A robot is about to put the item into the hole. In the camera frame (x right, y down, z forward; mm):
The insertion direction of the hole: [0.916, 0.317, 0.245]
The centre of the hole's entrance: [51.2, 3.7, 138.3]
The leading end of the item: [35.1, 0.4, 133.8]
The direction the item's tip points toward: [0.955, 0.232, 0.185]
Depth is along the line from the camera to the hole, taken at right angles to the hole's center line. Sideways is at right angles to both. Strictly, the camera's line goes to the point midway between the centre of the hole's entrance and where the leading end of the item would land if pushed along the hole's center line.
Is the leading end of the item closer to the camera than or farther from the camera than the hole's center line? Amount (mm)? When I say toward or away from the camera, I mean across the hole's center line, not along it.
Closer, 0.7 mm
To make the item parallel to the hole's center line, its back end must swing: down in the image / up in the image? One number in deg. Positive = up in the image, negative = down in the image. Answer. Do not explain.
6
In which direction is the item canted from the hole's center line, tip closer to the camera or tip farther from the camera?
Closer
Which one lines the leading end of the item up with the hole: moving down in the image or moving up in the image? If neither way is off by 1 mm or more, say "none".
Up
